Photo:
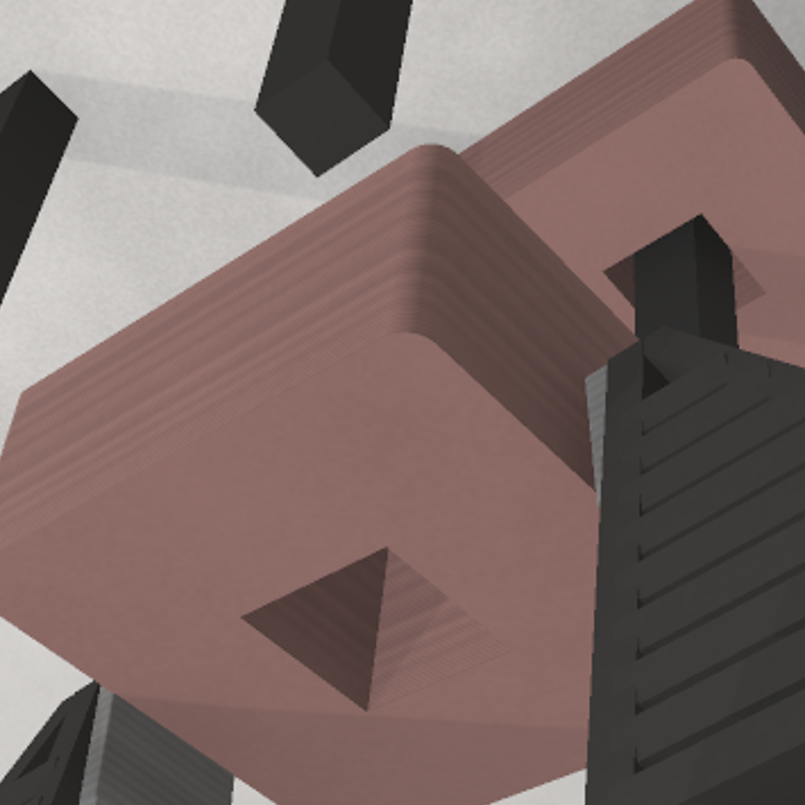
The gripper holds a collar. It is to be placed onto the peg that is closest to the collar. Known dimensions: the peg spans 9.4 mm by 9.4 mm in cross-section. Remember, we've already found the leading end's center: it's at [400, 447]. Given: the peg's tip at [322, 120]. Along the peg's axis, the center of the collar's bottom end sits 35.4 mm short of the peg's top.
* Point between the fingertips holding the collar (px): [394, 582]
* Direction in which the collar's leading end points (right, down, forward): [0.09, -0.74, 0.66]
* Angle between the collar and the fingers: 9 degrees
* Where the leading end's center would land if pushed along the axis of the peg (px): [432, 217]
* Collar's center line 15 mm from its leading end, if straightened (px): [384, 568]
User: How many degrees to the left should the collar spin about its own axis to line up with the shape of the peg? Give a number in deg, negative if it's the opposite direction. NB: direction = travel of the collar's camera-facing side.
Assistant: -1
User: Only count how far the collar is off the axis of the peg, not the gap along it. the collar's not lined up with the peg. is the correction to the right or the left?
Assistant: to the left
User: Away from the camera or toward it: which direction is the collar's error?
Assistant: Away from the camera.
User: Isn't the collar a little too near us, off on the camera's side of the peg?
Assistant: No
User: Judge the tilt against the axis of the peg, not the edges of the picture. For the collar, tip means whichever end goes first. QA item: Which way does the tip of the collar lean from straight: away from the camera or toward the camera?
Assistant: The tip leans 7° toward the camera.
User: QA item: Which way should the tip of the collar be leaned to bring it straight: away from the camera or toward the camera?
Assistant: The tip should be leaned 7° away from the camera.
